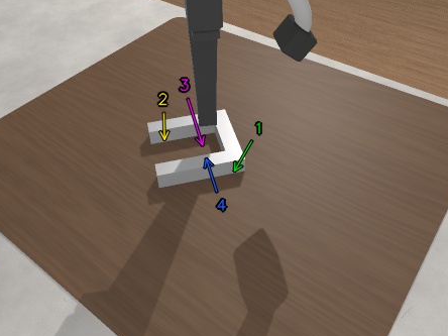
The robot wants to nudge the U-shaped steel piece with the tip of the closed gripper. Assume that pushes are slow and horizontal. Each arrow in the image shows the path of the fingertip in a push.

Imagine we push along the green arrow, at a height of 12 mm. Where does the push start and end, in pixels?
From (251, 141) to (234, 171)

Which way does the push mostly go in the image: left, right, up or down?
down

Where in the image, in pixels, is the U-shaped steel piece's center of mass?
(201, 144)

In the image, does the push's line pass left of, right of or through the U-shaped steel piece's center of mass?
Right of it

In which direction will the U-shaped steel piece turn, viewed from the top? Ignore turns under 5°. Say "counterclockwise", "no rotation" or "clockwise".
clockwise
